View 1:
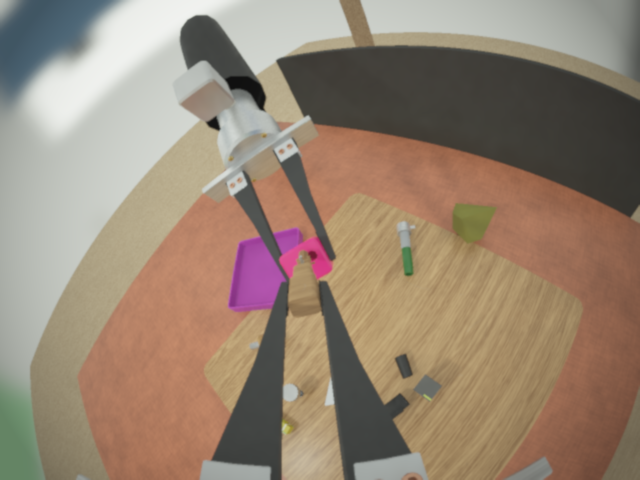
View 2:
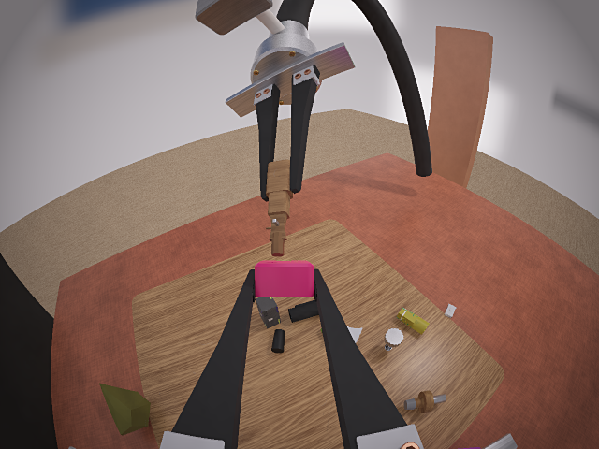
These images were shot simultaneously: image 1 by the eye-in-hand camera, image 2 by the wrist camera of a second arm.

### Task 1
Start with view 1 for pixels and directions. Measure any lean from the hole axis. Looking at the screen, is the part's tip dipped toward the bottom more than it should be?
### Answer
No

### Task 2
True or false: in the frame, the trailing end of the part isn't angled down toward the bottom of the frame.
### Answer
False

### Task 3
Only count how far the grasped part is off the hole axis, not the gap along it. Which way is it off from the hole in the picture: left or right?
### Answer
Left

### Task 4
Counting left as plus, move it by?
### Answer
-5.1 mm

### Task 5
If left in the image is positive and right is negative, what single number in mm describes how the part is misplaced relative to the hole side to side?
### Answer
+5.1 mm

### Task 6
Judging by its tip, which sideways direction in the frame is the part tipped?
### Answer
Left

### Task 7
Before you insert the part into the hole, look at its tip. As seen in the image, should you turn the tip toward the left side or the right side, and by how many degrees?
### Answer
The right side, 9 degrees

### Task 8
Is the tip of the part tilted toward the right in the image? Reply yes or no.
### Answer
no

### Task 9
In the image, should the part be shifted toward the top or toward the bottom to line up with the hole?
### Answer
Toward the bottom
